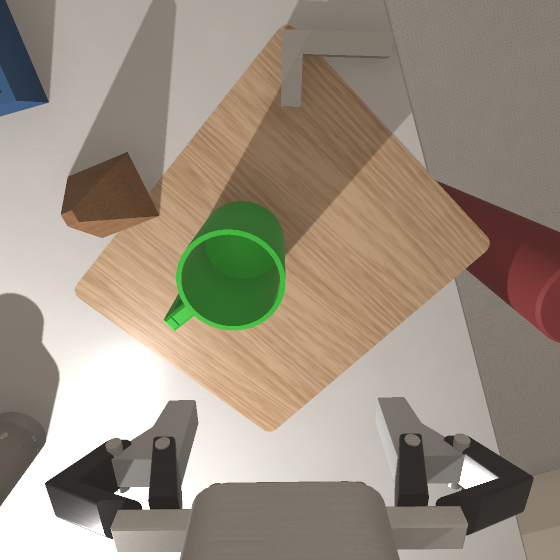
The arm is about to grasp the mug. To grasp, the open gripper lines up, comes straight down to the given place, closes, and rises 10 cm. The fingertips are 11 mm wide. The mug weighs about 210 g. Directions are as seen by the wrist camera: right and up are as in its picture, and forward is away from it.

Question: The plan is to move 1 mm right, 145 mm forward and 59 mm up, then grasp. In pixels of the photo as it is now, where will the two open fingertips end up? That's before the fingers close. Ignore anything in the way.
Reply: [240, 266] and [330, 264]

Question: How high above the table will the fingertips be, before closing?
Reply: 66 mm

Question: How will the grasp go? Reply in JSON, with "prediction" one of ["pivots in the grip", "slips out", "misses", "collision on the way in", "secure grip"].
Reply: {"prediction": "secure grip"}
